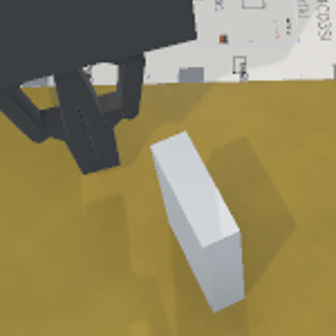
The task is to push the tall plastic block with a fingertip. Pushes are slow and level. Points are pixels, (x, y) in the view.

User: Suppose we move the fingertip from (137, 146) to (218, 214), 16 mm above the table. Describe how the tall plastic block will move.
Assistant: It slides, and turns clockwise by about 15° (seen from above).
